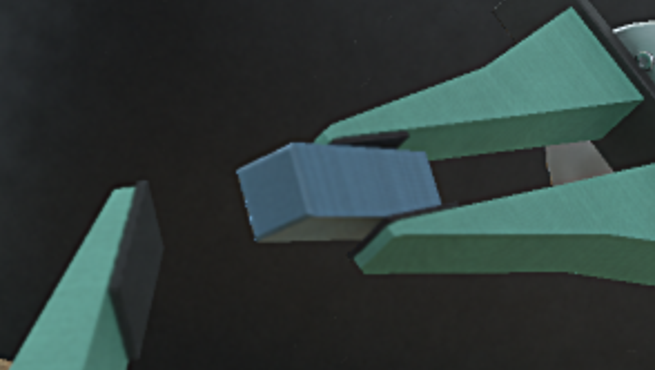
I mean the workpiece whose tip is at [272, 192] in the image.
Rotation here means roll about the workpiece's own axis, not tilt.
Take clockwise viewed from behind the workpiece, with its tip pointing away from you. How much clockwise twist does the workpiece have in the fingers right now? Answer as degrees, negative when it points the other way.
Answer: -17

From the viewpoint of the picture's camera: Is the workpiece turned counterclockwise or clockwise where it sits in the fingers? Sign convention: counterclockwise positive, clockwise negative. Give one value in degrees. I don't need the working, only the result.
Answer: -17

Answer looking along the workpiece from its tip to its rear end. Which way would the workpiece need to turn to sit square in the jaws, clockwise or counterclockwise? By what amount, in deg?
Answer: Counterclockwise, 17°
